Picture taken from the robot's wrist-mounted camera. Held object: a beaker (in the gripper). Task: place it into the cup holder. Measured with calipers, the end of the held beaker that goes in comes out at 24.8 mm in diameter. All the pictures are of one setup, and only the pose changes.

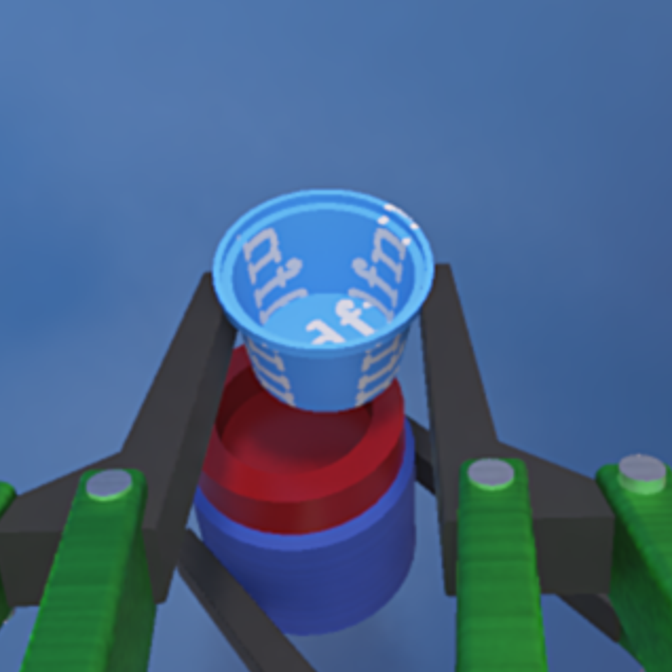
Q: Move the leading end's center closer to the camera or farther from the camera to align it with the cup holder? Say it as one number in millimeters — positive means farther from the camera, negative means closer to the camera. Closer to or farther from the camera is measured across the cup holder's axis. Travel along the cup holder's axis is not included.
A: -2.1

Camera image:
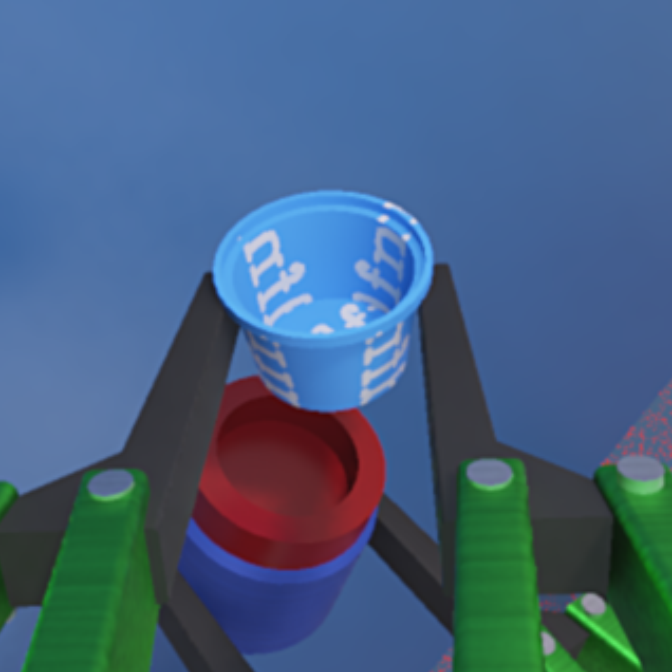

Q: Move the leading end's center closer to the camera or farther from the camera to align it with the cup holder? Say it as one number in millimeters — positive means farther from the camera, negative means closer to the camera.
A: 1.9
